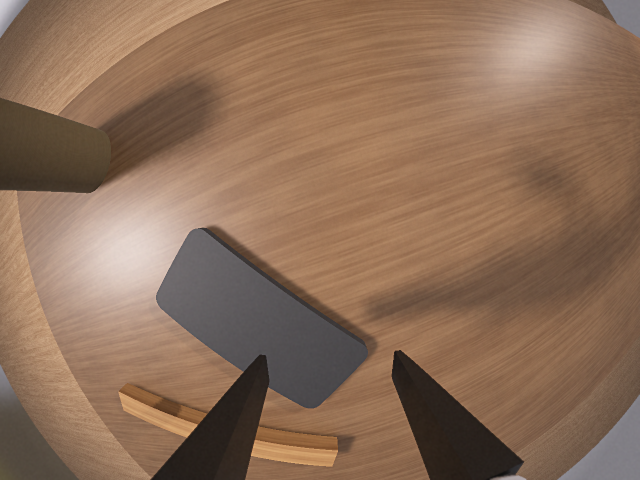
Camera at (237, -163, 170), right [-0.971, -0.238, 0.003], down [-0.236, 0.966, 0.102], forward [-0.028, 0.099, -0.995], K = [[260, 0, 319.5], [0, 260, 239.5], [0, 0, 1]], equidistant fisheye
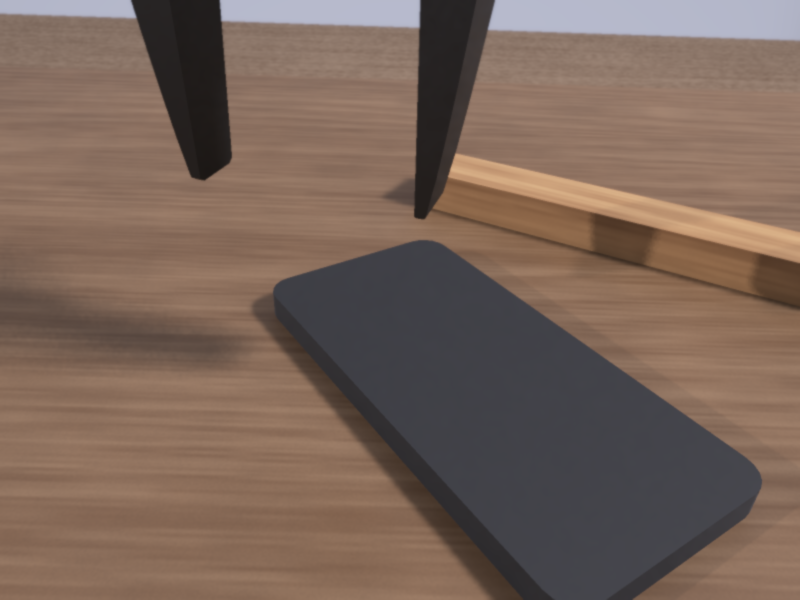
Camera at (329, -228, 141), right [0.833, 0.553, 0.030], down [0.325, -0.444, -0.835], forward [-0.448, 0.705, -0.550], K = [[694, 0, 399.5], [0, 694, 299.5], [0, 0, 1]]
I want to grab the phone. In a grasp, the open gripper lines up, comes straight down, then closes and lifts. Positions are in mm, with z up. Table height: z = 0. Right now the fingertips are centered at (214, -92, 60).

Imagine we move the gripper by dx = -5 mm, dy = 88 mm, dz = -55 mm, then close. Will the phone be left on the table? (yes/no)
yes

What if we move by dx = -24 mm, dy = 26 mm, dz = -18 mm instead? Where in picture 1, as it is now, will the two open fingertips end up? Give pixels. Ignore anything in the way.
(305, 394) and (406, 387)

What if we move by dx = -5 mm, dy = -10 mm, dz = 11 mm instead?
(279, 365) and (416, 358)

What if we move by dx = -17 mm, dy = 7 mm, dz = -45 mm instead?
(304, 344) and (395, 339)

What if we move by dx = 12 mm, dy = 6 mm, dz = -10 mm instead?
(247, 360) and (363, 360)

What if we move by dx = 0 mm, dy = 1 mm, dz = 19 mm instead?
(260, 391) and (402, 386)

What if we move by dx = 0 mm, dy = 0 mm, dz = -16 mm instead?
(272, 352) and (385, 349)

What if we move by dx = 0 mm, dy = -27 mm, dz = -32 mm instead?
(285, 299) and (393, 295)

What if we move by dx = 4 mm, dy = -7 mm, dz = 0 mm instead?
(261, 354) and (389, 350)
